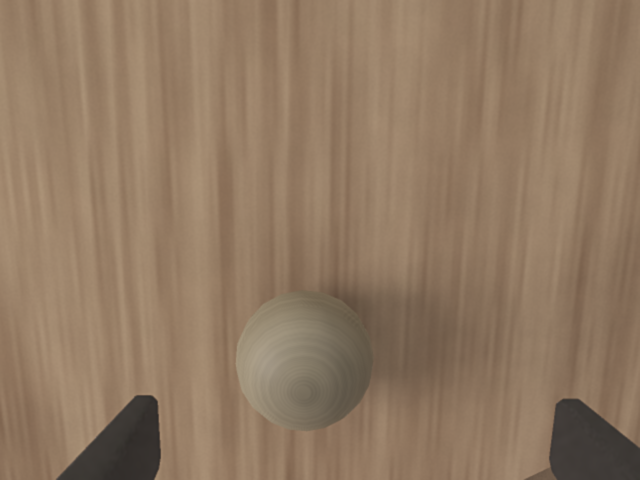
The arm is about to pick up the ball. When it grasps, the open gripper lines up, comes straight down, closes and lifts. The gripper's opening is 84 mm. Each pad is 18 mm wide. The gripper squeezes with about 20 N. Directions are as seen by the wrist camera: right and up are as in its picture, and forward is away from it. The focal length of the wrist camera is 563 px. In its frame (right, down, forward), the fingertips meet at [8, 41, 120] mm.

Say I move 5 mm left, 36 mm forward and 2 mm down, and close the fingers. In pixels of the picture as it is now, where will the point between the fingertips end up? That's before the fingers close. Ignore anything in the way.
[329, 392]

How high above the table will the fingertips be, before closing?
21 mm

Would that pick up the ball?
Yes.

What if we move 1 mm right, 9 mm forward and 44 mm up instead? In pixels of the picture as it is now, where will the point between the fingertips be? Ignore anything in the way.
[357, 225]

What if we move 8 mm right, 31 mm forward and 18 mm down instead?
[378, 457]
